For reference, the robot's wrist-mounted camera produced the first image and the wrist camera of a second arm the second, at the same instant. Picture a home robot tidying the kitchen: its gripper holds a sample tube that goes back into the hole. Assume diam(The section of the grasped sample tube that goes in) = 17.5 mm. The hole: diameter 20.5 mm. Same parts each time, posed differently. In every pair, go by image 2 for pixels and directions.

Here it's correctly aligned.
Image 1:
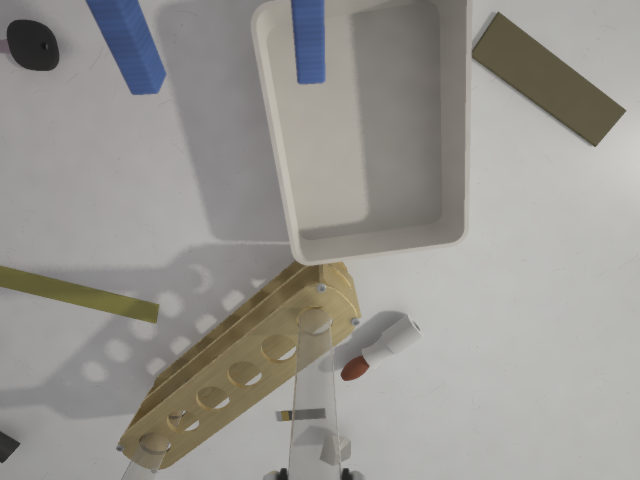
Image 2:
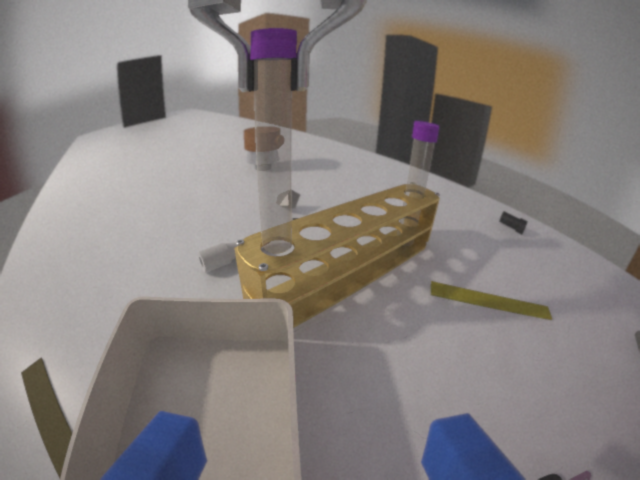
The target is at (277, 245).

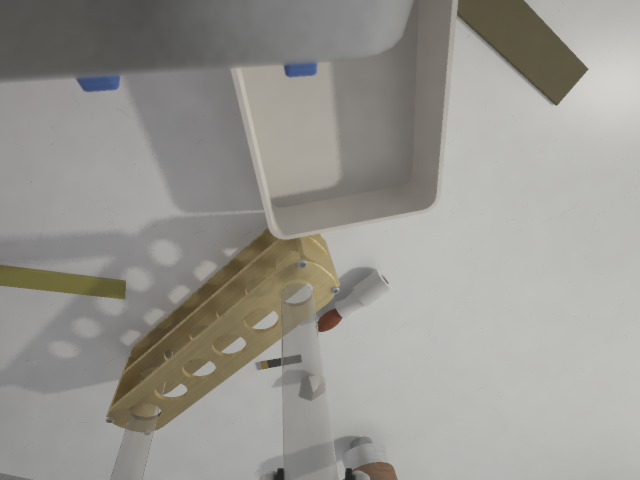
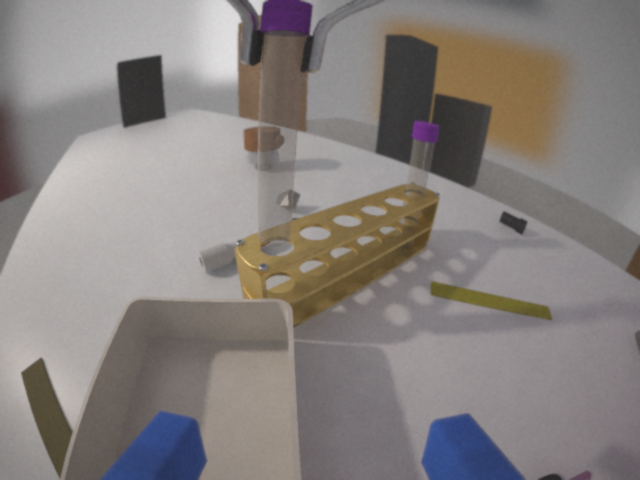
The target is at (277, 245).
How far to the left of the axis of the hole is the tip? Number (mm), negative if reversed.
+1.1

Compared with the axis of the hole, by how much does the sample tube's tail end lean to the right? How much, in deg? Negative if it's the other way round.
+3

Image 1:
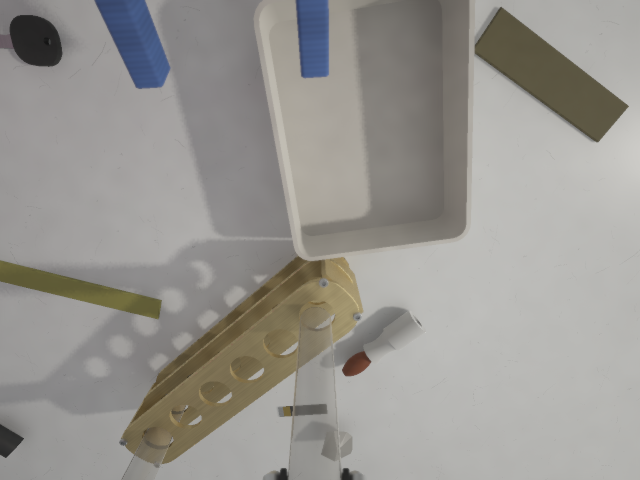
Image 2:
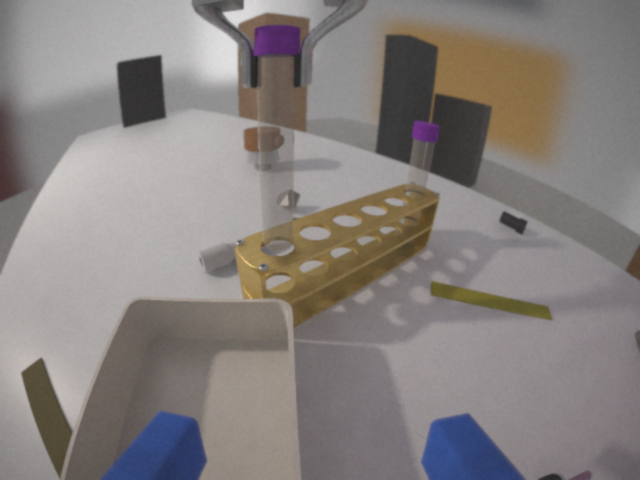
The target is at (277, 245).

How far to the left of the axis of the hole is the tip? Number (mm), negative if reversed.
-1.0

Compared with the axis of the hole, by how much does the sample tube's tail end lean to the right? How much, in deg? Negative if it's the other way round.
0

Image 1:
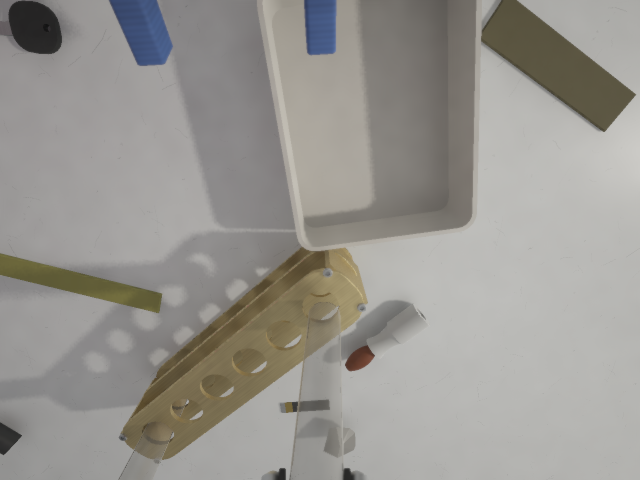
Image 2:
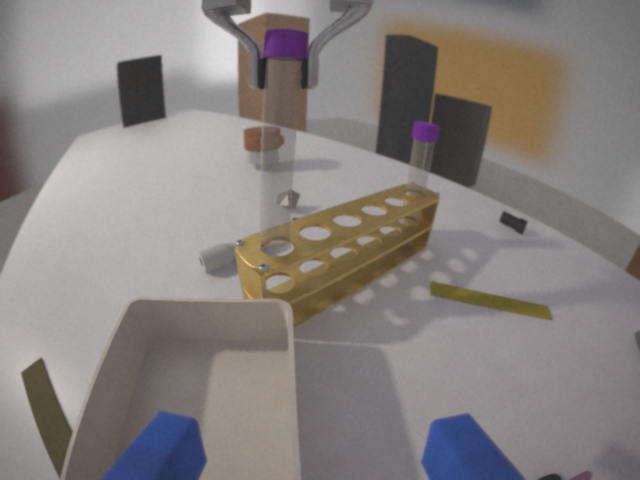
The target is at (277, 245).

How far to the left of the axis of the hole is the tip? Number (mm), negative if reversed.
+1.2

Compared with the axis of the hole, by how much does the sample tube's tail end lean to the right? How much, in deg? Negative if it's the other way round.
+4

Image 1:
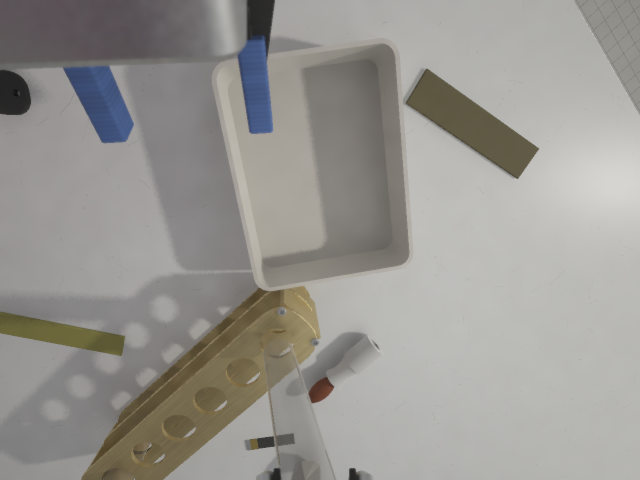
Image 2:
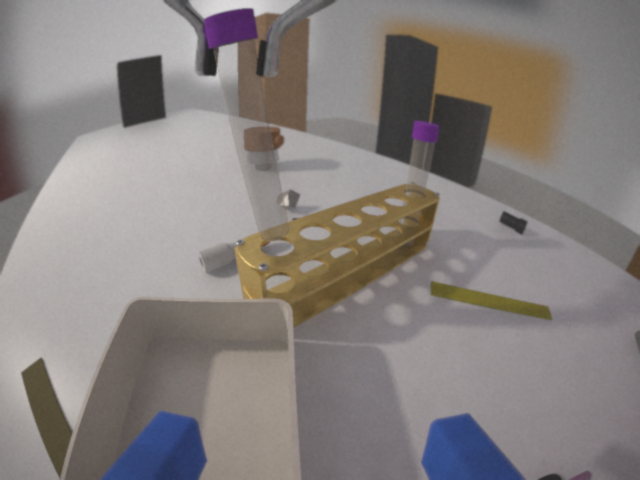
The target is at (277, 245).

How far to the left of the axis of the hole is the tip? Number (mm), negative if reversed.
+1.0

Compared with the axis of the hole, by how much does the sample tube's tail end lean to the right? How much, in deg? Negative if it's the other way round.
-9

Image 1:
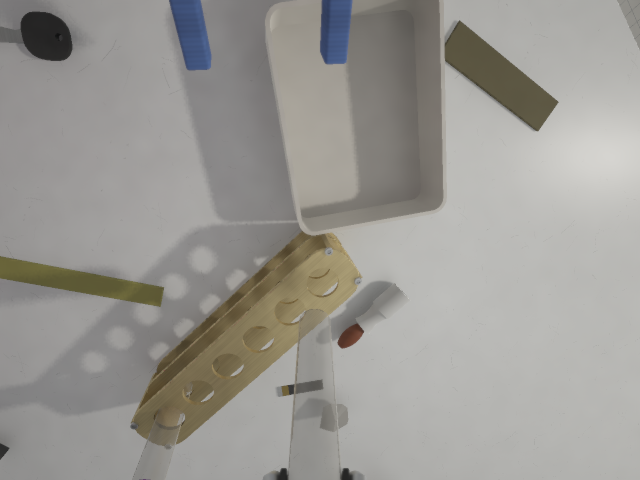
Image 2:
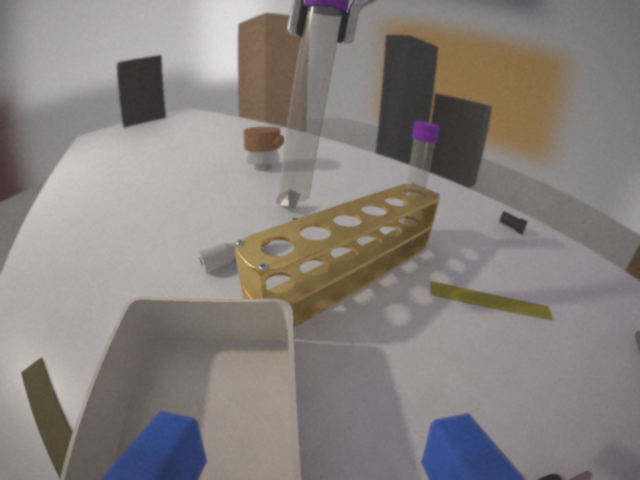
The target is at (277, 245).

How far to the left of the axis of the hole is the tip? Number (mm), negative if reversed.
-10.3

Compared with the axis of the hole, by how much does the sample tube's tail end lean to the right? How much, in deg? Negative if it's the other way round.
+8
